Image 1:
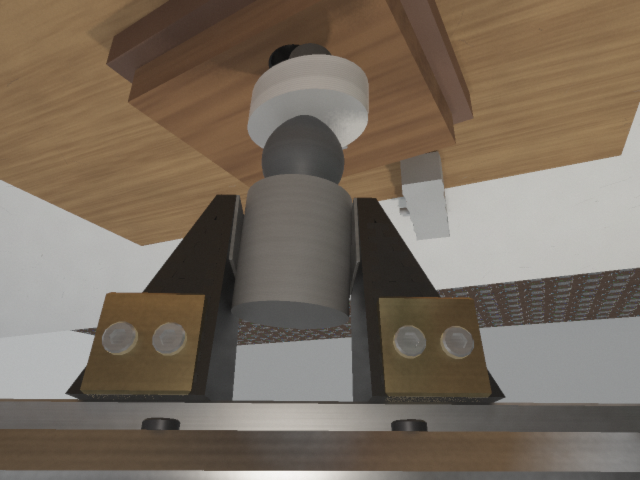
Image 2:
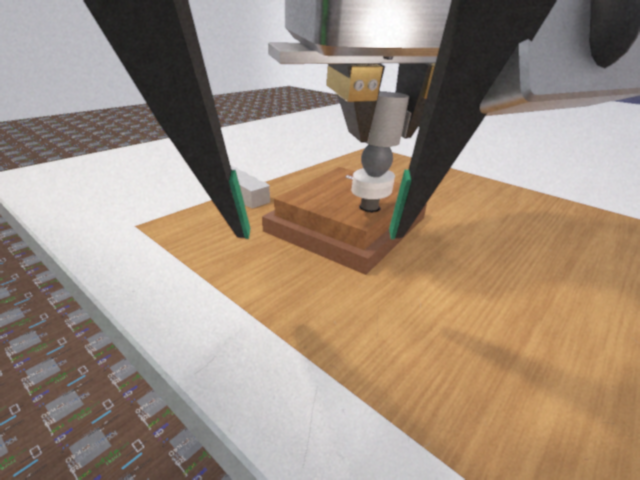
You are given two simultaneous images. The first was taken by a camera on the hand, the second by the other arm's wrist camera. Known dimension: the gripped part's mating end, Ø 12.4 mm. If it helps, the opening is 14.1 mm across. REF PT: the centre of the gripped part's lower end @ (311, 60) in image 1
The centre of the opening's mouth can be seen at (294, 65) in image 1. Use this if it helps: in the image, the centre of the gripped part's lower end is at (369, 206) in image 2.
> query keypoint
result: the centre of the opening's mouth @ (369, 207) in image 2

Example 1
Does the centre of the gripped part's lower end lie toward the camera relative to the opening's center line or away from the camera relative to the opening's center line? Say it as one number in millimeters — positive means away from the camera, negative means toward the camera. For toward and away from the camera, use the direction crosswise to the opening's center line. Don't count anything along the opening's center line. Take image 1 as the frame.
-7.2
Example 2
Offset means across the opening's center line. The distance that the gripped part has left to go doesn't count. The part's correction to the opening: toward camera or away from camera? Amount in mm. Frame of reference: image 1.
Away from camera, 7.2 mm.
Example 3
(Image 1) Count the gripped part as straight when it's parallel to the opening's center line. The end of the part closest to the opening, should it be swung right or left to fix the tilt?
It should be swung left.
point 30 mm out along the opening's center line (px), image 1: (290, 150)
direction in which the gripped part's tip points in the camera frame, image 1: [0.05, -0.92, 0.40]
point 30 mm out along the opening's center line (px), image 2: (374, 167)
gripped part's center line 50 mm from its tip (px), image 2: (381, 131)
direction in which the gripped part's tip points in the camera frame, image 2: [-0.07, 0.86, 0.50]
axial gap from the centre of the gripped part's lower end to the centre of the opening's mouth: 5.0 mm
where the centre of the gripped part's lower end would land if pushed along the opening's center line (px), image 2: (368, 213)
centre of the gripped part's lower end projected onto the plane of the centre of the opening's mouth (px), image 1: (312, 47)
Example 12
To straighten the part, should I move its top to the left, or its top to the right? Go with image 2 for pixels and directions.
Top to the left
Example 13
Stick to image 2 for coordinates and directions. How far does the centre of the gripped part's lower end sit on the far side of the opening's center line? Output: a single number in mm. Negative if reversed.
-8.6
